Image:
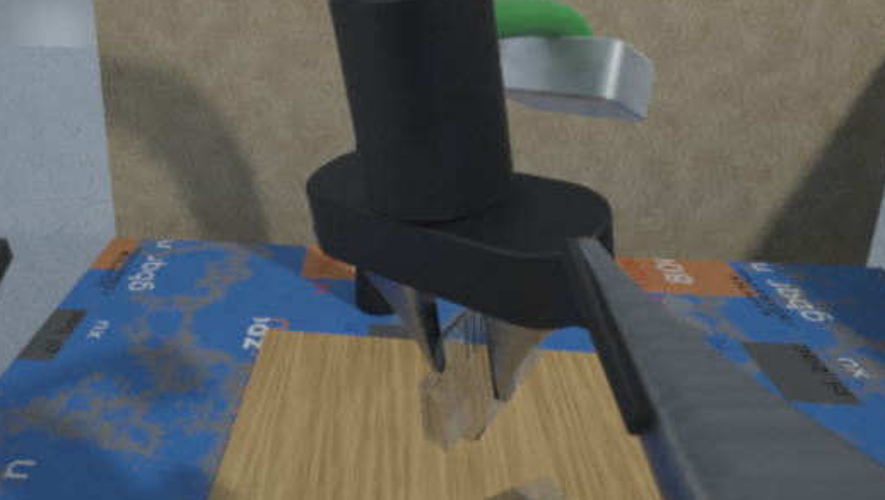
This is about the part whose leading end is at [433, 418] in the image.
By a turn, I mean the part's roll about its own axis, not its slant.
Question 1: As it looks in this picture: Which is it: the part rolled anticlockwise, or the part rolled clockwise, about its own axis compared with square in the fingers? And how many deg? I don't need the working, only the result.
5° clockwise
